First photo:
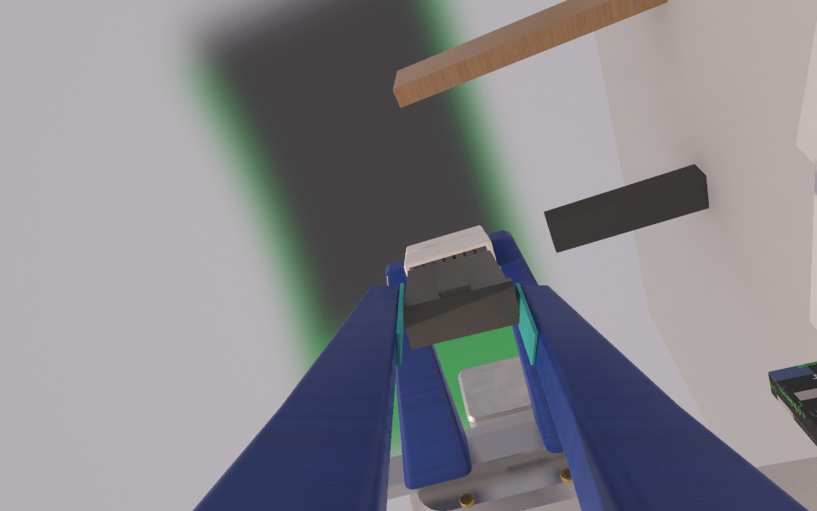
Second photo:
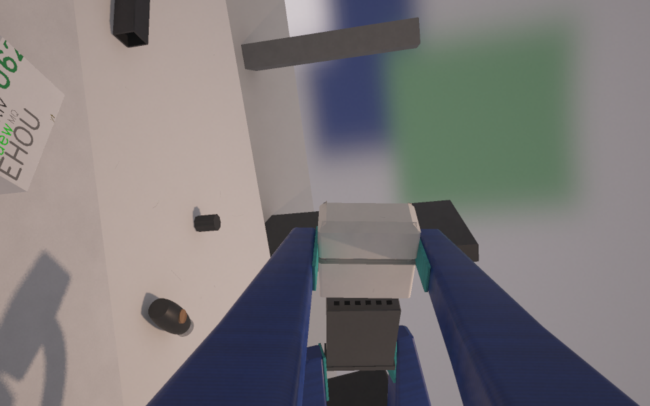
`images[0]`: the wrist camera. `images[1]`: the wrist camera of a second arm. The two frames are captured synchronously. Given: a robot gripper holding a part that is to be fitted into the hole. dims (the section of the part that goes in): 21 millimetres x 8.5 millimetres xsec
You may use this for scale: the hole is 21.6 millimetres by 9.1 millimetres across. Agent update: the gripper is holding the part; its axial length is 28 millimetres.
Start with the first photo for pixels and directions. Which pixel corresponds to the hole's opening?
(452, 272)
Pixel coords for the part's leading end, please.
(452, 276)
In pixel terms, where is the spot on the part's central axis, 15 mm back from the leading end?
(456, 294)
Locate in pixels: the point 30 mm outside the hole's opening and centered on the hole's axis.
(461, 311)
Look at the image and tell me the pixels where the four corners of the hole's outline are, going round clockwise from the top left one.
(408, 268), (487, 245), (496, 277), (418, 299)
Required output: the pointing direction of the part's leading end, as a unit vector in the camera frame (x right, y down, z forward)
[0.01, -0.24, 0.97]
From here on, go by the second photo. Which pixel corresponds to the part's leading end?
(362, 298)
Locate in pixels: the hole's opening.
(363, 283)
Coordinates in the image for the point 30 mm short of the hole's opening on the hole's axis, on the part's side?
(359, 350)
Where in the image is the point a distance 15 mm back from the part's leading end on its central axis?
(360, 332)
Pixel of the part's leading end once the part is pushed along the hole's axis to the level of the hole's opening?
(363, 279)
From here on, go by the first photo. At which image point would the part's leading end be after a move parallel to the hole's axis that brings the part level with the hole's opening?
(450, 268)
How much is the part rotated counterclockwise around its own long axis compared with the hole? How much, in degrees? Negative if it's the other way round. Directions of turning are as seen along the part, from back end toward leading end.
-2
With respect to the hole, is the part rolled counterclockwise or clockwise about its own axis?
clockwise
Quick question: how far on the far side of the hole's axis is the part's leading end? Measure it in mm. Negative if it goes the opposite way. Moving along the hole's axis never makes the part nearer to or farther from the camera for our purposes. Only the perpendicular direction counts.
-1
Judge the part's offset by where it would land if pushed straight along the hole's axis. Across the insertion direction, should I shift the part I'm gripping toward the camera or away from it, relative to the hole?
I should shift it away from the camera.
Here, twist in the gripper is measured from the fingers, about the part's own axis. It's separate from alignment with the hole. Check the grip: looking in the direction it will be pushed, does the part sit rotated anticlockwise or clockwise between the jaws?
It sits rotated anticlockwise between the jaws.
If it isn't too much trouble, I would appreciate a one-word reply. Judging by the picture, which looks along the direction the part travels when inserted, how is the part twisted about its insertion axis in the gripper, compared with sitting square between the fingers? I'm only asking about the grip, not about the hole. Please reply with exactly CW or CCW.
CCW
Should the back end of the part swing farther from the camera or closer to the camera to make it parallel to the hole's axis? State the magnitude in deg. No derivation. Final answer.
0°
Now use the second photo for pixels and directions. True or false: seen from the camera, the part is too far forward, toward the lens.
False
